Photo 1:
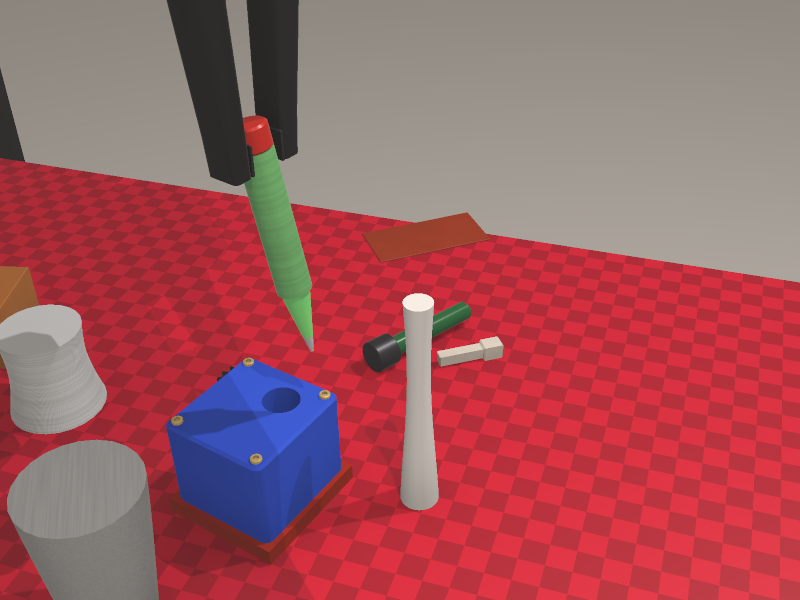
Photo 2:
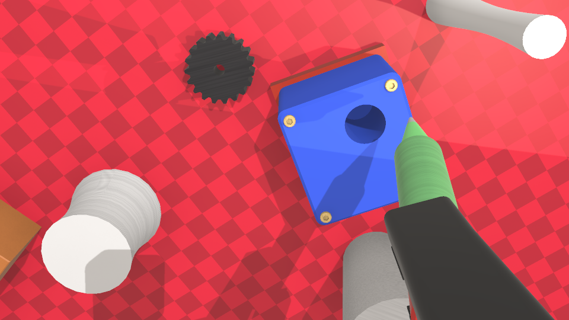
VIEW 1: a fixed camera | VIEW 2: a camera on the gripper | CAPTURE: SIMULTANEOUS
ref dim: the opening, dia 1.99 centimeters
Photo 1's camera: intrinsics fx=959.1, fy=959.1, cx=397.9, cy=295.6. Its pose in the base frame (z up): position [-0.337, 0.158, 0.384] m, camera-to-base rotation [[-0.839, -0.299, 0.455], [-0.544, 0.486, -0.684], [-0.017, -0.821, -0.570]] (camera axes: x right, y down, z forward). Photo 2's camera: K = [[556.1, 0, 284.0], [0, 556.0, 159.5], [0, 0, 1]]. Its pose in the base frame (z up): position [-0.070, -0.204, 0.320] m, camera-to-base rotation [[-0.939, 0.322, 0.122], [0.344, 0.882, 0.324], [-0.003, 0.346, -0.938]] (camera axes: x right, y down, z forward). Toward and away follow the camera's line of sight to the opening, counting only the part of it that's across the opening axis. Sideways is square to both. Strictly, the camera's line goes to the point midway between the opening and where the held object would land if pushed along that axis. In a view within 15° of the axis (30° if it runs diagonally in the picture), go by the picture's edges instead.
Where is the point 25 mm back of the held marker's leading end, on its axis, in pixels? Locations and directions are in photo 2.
(415, 143)
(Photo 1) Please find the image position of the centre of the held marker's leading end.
(312, 350)
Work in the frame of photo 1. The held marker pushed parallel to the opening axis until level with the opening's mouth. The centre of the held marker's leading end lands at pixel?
(316, 404)
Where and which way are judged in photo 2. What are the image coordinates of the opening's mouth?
(365, 124)
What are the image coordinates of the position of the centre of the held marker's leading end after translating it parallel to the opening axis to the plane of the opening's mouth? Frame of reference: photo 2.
(395, 98)
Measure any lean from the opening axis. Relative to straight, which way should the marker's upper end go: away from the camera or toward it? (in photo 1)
Its upper end should go toward the camera.
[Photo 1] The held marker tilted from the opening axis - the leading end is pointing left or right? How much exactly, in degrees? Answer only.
9° right
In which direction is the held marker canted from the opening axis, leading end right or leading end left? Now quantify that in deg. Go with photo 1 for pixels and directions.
9° right
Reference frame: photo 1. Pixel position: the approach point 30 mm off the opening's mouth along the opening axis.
(275, 353)
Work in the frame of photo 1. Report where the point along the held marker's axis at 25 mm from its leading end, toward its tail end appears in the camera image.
(300, 308)
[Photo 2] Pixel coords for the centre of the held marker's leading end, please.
(410, 118)
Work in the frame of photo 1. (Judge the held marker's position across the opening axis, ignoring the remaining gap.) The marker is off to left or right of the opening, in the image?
Right
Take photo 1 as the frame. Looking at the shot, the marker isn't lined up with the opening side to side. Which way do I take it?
Left
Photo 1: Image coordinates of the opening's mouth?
(281, 400)
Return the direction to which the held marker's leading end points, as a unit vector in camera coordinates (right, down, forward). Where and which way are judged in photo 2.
[0.13, -0.44, 0.89]
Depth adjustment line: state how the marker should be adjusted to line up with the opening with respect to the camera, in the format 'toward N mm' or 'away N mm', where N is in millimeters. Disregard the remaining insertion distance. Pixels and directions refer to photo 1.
away 6.2 mm
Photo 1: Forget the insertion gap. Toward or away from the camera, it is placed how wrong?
Too much toward the camera
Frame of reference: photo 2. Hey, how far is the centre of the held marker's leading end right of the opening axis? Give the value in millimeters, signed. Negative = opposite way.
18.5
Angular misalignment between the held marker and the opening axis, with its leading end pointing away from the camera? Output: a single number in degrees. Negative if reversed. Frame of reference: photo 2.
-1
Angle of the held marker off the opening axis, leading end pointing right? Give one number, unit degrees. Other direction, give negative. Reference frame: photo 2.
9
